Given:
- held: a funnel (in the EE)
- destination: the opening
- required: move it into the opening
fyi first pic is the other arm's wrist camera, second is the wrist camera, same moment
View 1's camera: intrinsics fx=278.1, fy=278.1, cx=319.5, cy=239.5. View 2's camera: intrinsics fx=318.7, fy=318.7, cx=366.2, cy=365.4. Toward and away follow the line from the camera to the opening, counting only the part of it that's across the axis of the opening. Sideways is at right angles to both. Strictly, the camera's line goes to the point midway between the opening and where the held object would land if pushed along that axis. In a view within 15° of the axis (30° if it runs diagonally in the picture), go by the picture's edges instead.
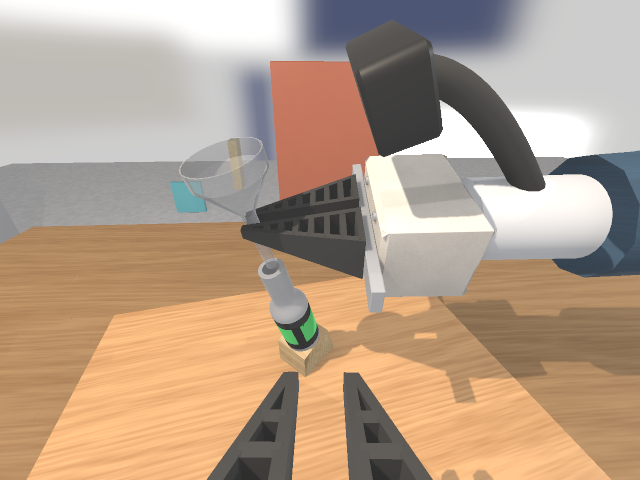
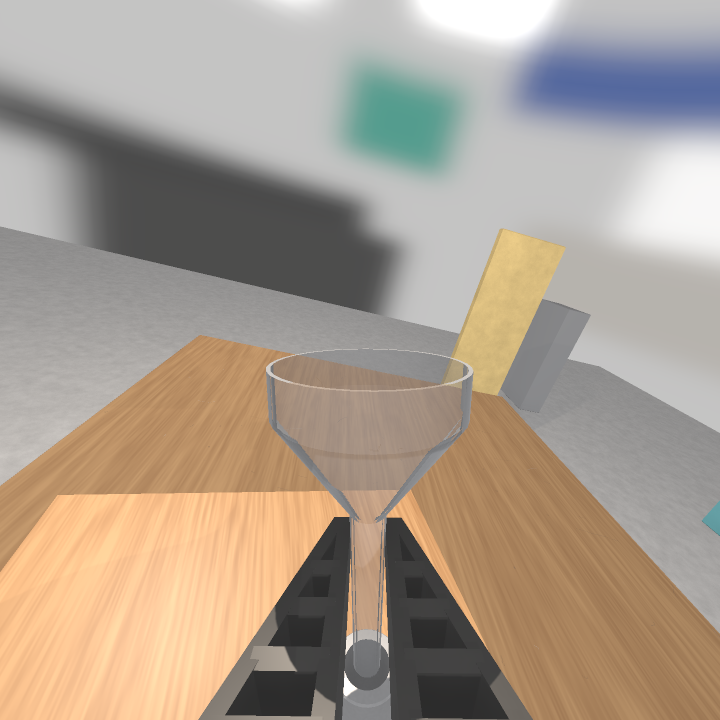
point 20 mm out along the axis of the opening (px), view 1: (260, 247)
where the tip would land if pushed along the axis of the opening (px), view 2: (366, 670)
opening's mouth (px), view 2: (366, 663)

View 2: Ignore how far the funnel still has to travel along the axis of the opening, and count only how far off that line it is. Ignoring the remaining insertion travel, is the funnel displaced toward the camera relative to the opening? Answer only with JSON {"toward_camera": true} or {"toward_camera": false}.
{"toward_camera": true}

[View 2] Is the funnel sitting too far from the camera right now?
No
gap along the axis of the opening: 3 mm
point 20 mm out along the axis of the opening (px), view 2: (367, 601)
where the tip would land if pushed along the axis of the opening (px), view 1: (273, 267)
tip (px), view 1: (271, 265)

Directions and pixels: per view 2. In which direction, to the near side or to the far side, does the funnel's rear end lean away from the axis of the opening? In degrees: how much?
0 degrees

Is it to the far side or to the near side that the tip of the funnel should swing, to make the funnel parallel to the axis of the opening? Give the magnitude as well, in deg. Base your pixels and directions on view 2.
0 degrees
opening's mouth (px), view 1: (270, 267)

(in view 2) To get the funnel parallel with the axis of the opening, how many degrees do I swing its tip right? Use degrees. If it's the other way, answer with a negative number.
0
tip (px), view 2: (366, 662)
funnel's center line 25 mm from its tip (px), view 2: (367, 581)
